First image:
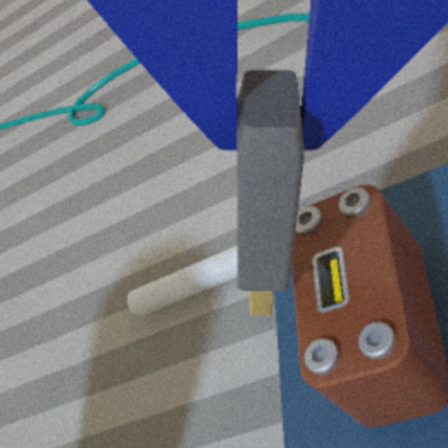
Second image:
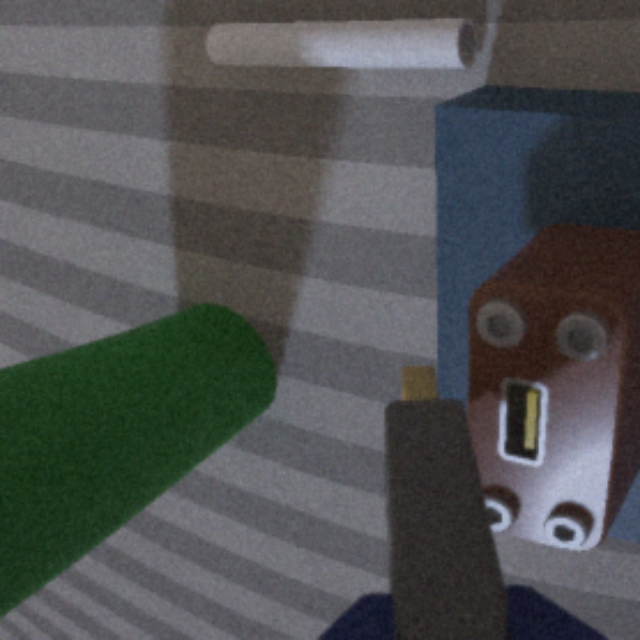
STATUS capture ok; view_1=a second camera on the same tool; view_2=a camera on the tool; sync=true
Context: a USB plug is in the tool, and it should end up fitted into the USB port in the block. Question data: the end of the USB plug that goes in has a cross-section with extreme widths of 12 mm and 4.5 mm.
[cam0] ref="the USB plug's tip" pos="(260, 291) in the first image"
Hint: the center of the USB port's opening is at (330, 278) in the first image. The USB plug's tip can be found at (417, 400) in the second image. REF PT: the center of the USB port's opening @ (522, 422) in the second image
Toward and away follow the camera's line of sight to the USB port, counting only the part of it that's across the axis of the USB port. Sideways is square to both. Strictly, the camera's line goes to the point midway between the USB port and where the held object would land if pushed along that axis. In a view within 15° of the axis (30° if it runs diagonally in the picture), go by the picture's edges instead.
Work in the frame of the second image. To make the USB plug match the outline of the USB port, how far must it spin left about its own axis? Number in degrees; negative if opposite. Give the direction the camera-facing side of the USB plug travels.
1
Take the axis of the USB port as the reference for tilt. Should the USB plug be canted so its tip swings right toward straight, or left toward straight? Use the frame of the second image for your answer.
Right
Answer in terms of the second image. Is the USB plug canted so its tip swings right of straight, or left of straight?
Left
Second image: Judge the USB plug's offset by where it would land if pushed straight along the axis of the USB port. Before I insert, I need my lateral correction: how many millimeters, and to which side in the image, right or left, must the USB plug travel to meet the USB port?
13.4 mm, right
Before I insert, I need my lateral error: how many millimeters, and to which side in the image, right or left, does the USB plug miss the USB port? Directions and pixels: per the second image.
13.4 mm, left
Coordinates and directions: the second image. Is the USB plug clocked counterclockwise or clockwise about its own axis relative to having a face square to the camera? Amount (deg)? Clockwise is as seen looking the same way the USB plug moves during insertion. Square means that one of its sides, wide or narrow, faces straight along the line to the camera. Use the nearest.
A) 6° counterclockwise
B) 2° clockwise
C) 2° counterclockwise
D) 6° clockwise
D
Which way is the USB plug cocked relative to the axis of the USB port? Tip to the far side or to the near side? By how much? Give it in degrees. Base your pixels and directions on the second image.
Far side, 19°
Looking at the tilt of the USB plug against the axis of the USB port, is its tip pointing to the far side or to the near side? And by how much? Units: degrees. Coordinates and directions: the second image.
Far side, 19°
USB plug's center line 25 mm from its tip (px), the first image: (264, 218)
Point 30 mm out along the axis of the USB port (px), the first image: (254, 200)
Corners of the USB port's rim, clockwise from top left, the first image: (316, 257), (338, 249), (345, 301), (321, 309)
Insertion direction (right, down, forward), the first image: [0.53, 0.49, 0.69]
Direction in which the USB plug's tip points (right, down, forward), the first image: [-0.01, 0.59, 0.81]
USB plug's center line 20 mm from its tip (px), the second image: (428, 481)
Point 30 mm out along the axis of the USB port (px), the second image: (416, 549)
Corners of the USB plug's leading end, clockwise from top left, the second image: (402, 365), (434, 364), (432, 432), (401, 433)
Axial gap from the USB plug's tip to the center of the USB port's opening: 2.2 mm
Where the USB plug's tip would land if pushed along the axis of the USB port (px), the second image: (425, 393)
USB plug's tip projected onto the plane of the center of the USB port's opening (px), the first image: (265, 296)
